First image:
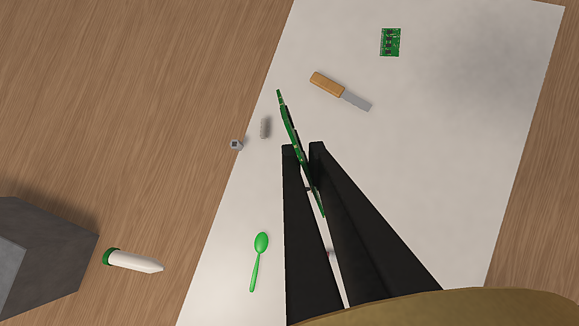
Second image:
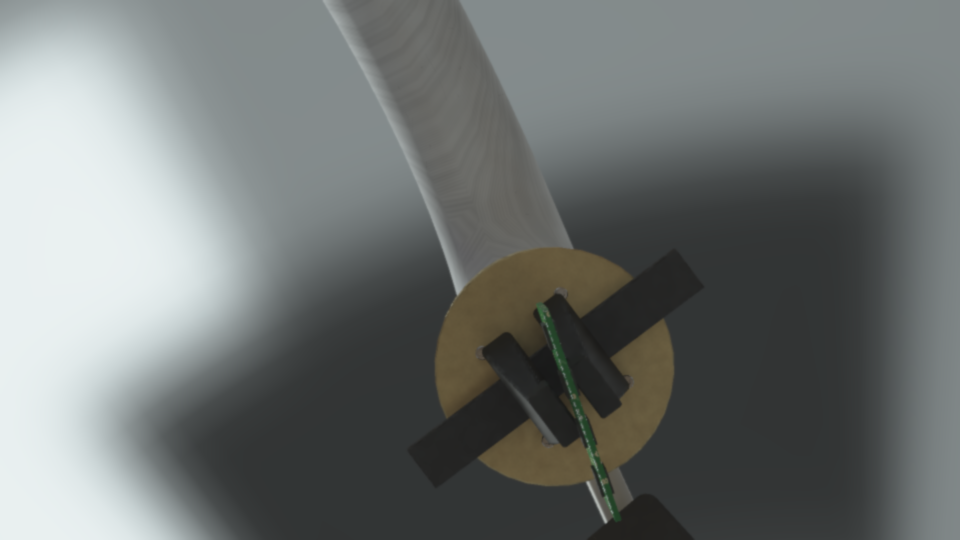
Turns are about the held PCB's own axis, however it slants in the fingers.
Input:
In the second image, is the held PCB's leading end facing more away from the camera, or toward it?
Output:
toward
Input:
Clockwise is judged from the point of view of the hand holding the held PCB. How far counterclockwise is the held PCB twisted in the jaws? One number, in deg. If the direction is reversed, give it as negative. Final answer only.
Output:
17.8
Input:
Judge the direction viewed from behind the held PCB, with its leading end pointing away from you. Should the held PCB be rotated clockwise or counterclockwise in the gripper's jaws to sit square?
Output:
clockwise
